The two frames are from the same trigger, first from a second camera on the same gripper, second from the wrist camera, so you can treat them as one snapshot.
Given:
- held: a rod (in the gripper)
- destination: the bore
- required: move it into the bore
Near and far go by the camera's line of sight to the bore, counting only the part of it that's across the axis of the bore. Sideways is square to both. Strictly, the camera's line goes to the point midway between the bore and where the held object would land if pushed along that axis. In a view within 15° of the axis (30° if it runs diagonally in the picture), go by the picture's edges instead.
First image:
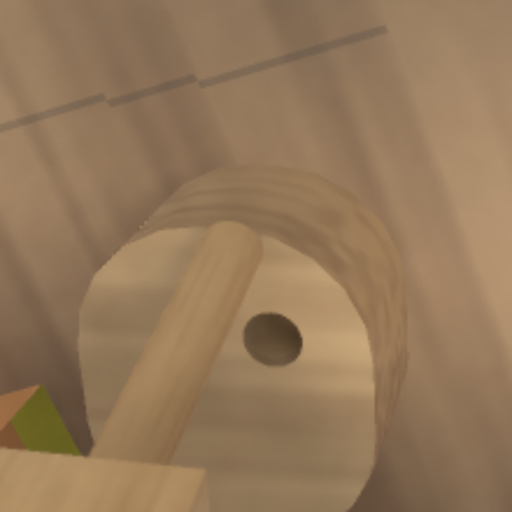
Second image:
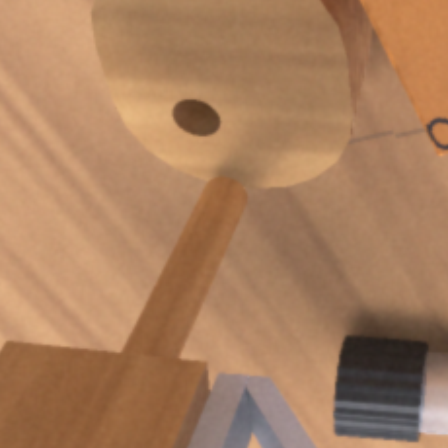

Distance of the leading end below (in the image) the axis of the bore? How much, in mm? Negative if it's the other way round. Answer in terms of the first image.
-9.0

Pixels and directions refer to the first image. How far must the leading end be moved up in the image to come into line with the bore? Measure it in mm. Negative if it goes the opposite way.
-9.0

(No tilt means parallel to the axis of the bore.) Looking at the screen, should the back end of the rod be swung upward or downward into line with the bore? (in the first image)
upward

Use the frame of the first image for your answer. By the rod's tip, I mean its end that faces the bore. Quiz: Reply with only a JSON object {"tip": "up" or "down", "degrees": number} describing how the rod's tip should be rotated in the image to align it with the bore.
{"tip": "down", "degrees": 11}
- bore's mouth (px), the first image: [272, 339]
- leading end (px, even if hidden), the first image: [234, 244]
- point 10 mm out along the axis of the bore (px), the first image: [238, 395]
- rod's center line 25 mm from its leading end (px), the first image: [134, 449]
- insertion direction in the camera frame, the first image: [0.04, -0.44, 0.89]
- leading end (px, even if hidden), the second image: [227, 192]
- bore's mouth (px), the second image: [196, 118]
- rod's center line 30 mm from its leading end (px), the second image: [137, 382]
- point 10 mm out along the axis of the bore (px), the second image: [171, 184]
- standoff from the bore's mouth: 1.7 mm
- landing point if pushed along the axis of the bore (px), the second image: [230, 182]
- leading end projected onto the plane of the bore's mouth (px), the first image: [240, 236]

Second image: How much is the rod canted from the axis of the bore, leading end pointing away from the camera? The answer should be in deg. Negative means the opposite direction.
10
